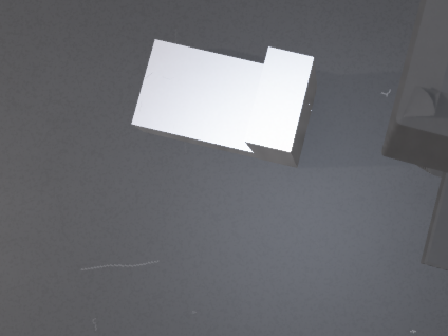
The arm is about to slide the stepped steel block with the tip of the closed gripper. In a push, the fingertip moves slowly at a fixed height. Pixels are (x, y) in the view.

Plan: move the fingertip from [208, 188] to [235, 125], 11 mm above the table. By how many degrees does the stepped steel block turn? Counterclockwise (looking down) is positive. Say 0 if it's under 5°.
0
